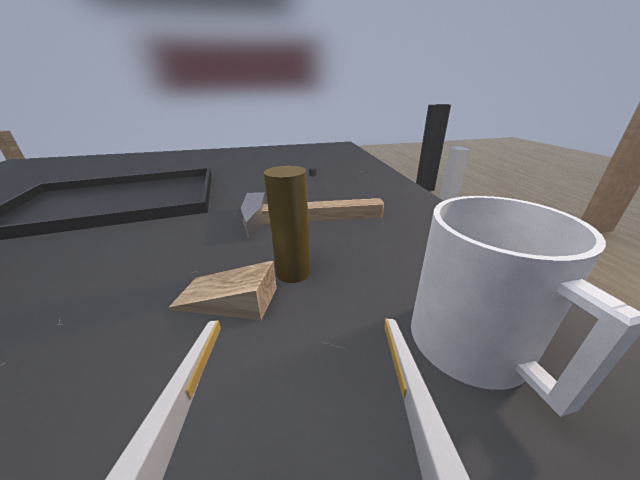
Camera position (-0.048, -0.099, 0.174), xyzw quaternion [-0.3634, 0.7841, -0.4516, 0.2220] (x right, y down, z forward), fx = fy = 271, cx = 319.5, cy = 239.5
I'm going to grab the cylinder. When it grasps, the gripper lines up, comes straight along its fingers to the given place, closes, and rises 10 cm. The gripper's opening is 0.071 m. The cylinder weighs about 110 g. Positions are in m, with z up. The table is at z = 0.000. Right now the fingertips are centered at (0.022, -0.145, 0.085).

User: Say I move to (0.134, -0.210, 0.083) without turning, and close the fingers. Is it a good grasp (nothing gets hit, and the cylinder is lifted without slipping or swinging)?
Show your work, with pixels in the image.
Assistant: Open fingertips: (243, 210) and (327, 209)
Their height above the table: 0.083 m
Way in: clear.
Between the pads: nothing. They close 0.007 m short of it.
Answer: No

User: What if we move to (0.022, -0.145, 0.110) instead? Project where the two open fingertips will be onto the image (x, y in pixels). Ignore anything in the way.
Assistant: (205, 277) and (390, 275)

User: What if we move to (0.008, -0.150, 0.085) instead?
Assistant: (243, 339) and (419, 337)
